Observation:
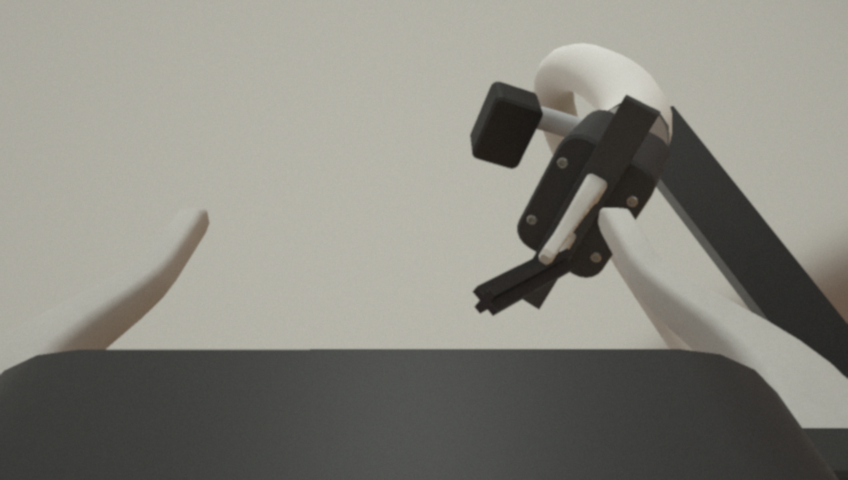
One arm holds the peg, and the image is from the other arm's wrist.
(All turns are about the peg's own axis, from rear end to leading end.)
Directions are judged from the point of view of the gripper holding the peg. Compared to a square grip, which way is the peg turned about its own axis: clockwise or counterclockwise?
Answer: counterclockwise
